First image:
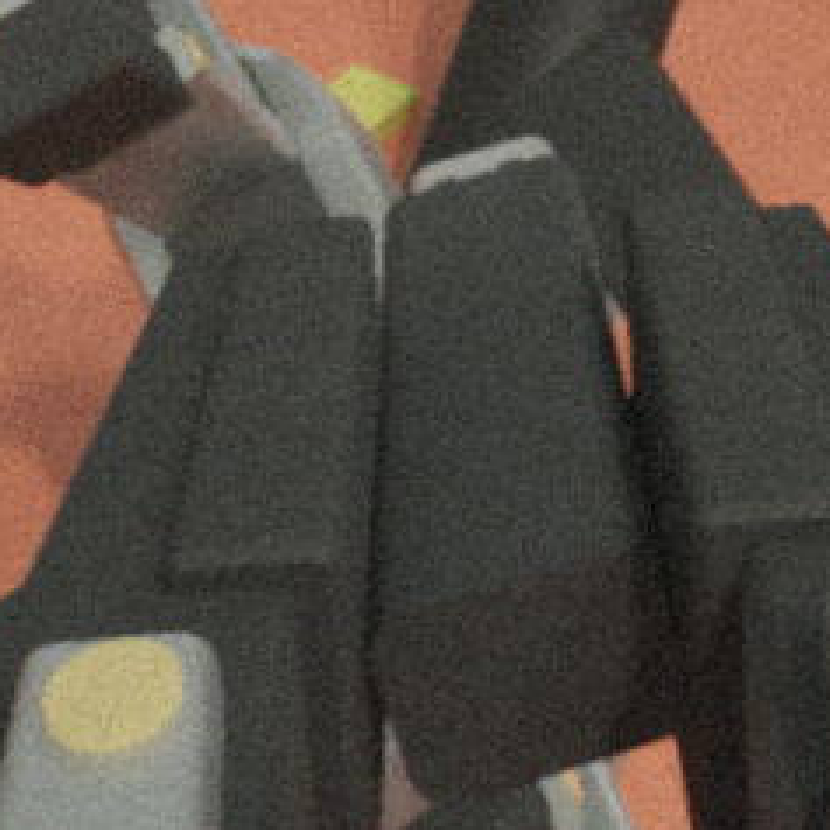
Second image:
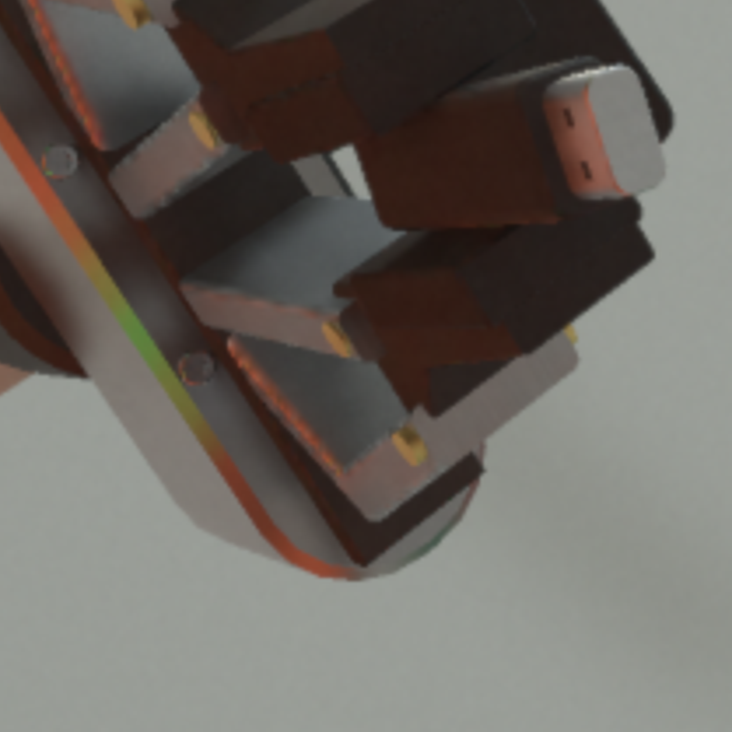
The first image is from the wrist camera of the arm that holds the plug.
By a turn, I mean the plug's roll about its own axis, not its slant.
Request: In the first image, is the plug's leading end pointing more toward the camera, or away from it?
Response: away
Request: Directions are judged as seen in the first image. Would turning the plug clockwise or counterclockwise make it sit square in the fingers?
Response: clockwise
